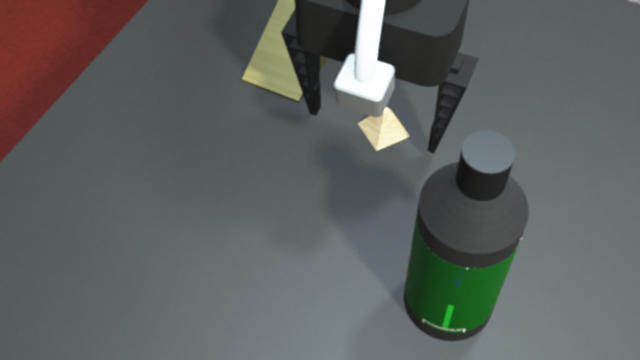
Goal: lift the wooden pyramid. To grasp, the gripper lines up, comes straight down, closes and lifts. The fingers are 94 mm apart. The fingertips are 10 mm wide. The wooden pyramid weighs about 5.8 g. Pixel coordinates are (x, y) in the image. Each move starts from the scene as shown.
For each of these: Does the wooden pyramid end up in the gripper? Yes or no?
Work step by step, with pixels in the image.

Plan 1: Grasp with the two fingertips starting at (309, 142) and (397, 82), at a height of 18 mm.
Way in: clear.
Between the pads: nothing. They close 7 mm to the side of it.
Answer: No

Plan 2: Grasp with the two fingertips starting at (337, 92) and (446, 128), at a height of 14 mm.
Way in: clear.
The fingers overlap it by 7 mm from their tips.
They meet a corner or a slope.
That's too steep for friction to hold.
Answer: No
